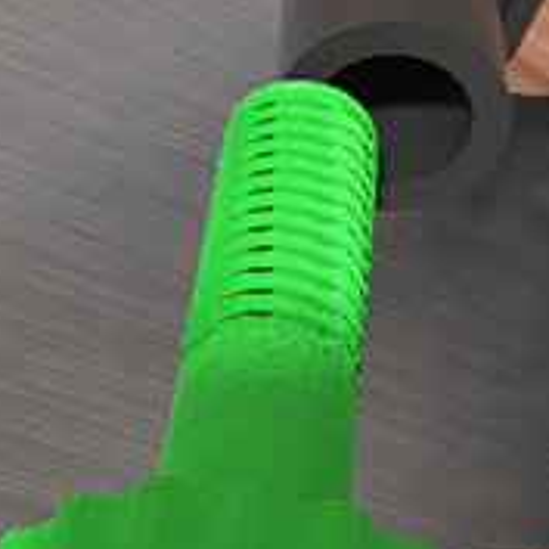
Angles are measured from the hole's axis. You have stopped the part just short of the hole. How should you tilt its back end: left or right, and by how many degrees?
Right, 4°
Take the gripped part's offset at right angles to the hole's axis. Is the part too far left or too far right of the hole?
left
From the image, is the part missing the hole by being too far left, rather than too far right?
Yes
